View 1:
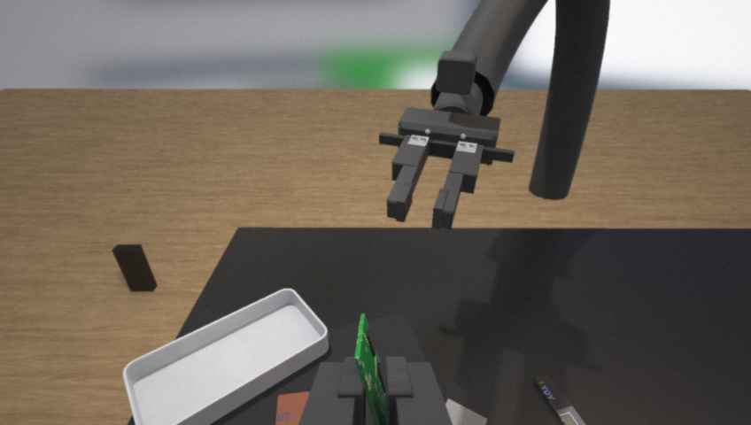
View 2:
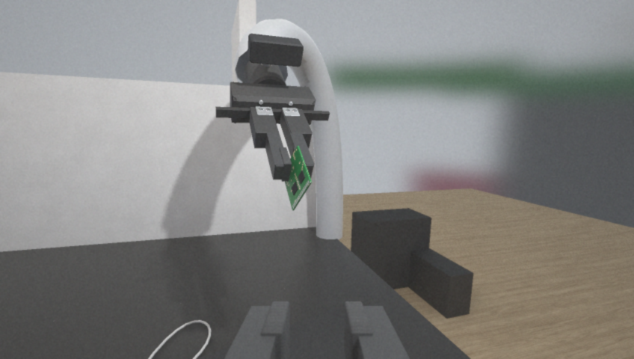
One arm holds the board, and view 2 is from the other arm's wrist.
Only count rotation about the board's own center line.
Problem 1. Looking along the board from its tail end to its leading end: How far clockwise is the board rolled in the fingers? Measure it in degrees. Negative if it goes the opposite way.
-17

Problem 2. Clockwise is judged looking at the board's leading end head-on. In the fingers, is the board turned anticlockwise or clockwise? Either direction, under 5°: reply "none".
Clockwise
